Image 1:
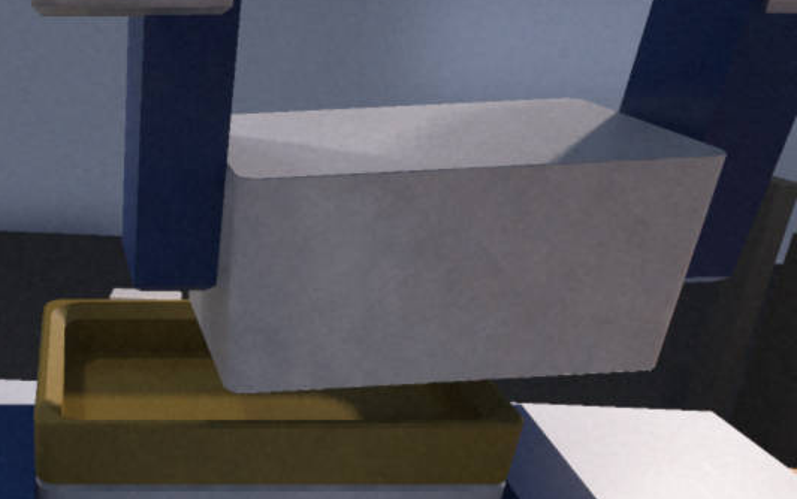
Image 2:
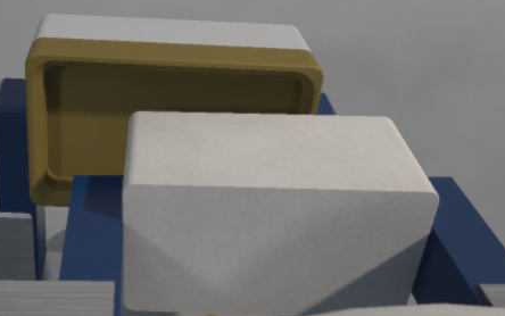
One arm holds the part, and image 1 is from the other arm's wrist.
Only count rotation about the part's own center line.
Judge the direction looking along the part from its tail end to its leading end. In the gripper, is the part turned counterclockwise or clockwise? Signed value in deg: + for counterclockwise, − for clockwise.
0
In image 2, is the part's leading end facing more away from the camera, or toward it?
away
